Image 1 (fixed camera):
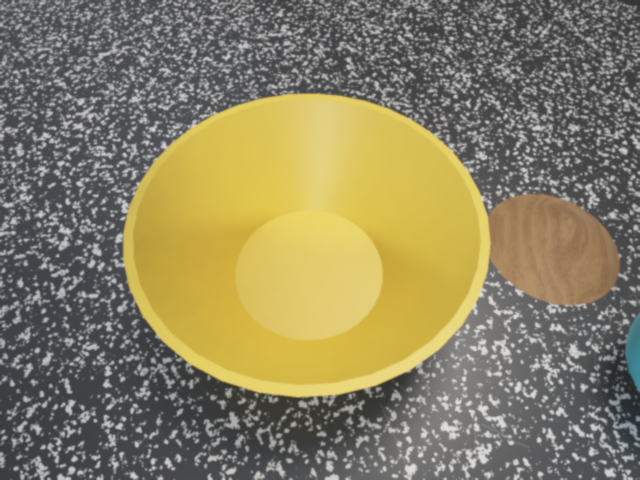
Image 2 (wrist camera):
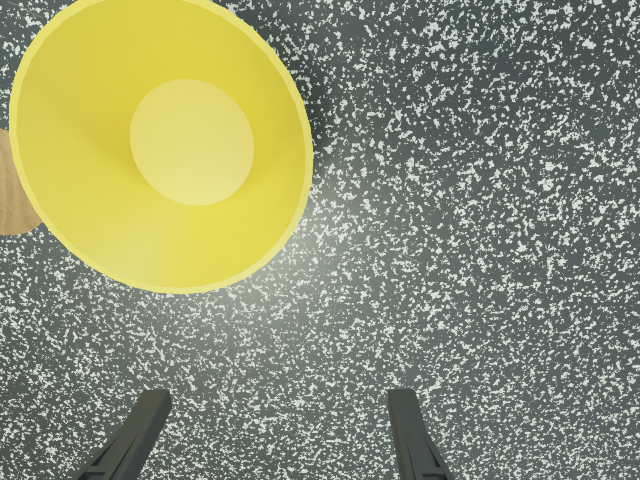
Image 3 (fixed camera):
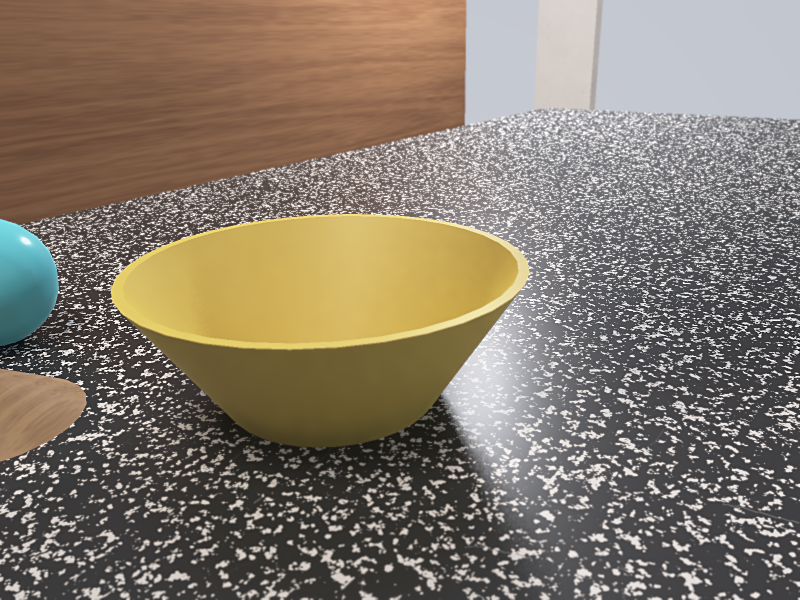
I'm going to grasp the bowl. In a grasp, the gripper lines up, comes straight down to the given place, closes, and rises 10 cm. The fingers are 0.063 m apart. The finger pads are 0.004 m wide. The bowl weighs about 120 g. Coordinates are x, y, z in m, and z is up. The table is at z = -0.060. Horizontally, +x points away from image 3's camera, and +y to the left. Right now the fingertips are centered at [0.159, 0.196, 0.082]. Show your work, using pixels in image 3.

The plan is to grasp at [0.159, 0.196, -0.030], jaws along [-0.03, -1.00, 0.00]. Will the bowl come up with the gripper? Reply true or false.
Open fingertips: [409, 391] and [640, 390]
Their height above the table: 0.030 m
Way in: a finger hits the bowl at [403, 335].
Answer: false
